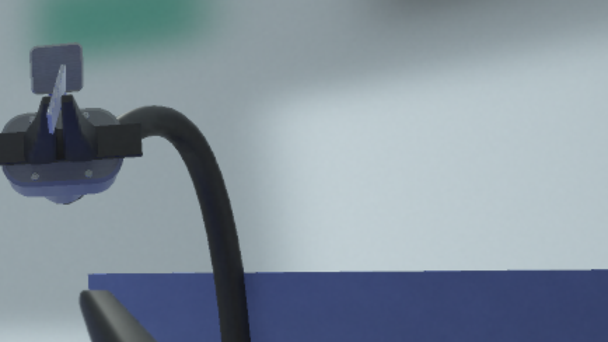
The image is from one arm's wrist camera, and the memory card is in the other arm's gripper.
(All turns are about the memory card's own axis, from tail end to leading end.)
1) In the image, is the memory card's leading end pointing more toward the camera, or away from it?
Toward
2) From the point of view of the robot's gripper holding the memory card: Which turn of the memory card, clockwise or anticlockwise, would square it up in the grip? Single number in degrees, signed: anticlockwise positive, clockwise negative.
-18
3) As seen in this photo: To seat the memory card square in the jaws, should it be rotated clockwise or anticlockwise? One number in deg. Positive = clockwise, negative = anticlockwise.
-18
